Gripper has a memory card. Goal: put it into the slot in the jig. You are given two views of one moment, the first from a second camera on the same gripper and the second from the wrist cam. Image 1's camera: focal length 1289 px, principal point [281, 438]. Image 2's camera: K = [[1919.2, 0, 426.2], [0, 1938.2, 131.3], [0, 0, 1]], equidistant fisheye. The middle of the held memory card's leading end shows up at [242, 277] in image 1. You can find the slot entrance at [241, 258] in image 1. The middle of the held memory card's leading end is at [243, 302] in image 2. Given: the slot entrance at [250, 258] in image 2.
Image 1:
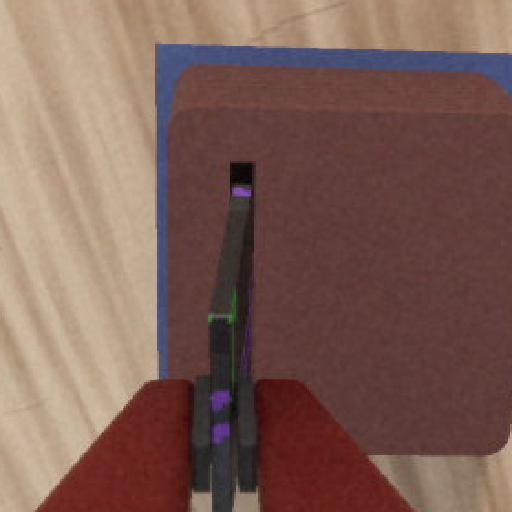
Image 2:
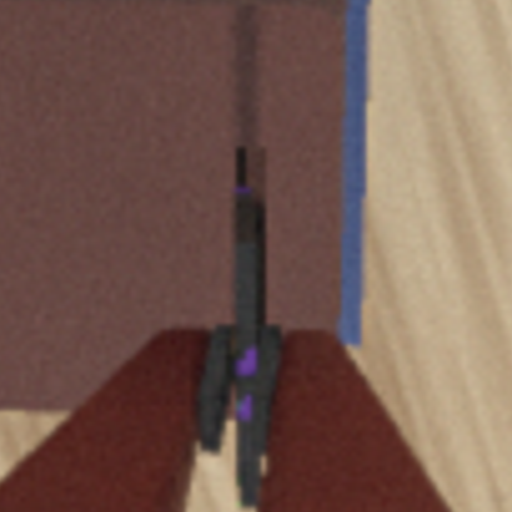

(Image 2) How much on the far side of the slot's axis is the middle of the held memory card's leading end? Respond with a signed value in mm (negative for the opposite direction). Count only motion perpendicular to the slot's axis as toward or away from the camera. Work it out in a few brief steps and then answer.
Image 2: leading end at [243, 302], slot at [250, 258]
Image 1: leading end at [242, 277], slot at [241, 258]
Let g be the gap along the axis, d the offset away from image 2's camera, and s the offset to the right in image 2
s ≈ 0.2 mm
In image 2 it looks 4.7 mm out along the axis: 0.33 g + 0.94 d = 4.7
In image 1 it looks 2.2 mm out along the axis: 0.3 g - 0.92 d - 0.24 s = 2.2
Solving: g = 11.0 mm, d = 1.1 mm
Final answer: 1.1

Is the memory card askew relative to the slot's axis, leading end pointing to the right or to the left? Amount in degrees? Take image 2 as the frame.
Left, 3°

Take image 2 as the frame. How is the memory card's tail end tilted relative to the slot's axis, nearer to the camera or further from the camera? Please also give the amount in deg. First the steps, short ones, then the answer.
If it were straight, the memory card would be seen about 21° from end-on
It's seen about 12° from end-on
Its tail end leans 21 - 12 = 9° nearer to the camera, so its leading end points further from the camera
Final answer: Nearer, 9°

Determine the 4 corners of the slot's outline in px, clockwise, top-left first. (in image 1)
[230, 161], [256, 162], [251, 349], [227, 349]

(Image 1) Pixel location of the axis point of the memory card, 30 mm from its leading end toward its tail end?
[222, 410]

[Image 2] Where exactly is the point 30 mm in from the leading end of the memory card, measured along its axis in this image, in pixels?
[247, 372]

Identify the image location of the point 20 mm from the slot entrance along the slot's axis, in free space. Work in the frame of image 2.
[237, 323]

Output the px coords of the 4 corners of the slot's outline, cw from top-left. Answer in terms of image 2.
[237, 146], [266, 147], [264, 365], [236, 365]

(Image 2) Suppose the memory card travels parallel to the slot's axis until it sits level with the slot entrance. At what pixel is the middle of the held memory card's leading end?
[250, 268]

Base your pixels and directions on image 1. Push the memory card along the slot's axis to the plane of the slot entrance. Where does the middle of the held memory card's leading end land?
[241, 250]
